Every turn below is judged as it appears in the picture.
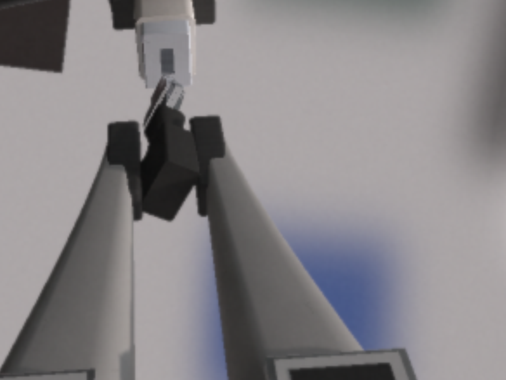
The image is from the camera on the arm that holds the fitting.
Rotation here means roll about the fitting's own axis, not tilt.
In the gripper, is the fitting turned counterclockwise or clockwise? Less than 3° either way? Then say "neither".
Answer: clockwise
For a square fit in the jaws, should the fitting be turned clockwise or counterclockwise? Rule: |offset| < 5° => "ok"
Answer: counterclockwise
